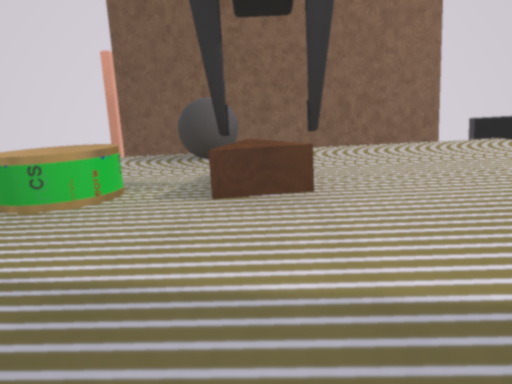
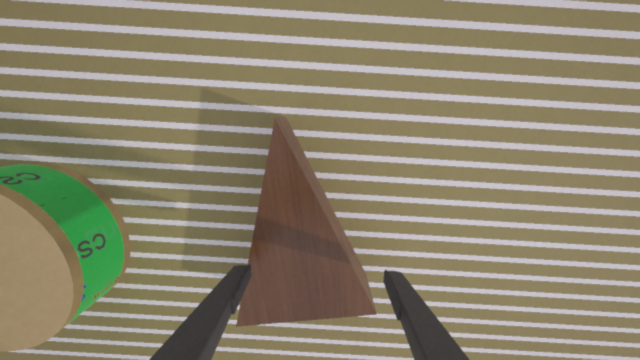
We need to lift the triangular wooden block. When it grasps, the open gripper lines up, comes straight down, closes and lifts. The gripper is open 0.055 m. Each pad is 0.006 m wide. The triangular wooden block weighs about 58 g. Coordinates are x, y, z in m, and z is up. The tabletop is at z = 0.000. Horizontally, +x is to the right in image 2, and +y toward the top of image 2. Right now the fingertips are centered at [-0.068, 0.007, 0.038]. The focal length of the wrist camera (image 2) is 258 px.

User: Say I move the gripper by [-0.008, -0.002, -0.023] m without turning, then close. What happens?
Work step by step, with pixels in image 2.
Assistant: Open fingertips: [248, 247] and [357, 251]
Their height above the table: 0.015 m
Way in: clear.
The fingers overlap it by 0.016 m from their tips.
Width at the pads: 0.048 m
Once gripped, the pads press on it about 20° from head-on.
Weight: about 58 g
Center of mass: [299, 244], 0.004 m horizontally from the middle of where it's gripped
The pads can hold that.
Answer: It's held firmly, and lifts cleanly.

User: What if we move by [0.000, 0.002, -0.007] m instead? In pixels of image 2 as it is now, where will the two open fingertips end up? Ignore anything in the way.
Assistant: [255, 256] and [380, 261]
